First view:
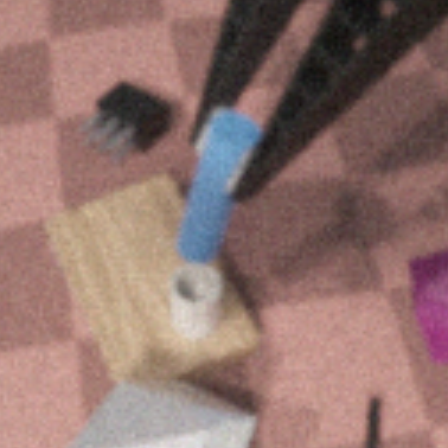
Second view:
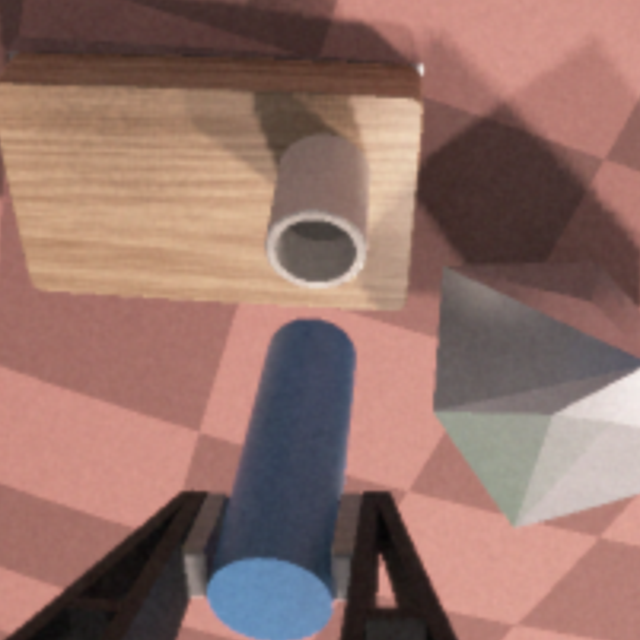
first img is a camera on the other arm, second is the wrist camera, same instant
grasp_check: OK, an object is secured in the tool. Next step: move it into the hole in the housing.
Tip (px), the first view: (197, 247)
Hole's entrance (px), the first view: (195, 285)
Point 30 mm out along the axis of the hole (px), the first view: (194, 232)
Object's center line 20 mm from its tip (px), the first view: (212, 201)
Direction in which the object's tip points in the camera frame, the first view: [-0.25, 0.49, 0.84]
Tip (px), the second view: (311, 356)
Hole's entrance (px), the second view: (315, 251)
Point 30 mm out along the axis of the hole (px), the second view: (299, 392)
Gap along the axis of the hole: 23 mm
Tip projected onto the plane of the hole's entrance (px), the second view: (322, 251)
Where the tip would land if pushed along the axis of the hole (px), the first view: (197, 287)

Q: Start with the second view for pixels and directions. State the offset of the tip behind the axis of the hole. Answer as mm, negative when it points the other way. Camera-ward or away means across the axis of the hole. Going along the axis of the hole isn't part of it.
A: 0

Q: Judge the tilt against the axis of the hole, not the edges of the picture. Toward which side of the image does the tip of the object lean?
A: Right

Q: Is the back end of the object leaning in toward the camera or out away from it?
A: toward

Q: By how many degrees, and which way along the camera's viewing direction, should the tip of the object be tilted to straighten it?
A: 14° toward the camera

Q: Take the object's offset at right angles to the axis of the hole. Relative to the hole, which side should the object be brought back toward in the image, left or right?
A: Left

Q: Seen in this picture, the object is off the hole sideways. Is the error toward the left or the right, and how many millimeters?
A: Toward the right, 1 mm

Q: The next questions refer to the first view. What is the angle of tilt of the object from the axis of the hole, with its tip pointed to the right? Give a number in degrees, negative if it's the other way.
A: -12

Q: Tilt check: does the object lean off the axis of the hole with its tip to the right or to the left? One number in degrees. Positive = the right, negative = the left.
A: -12
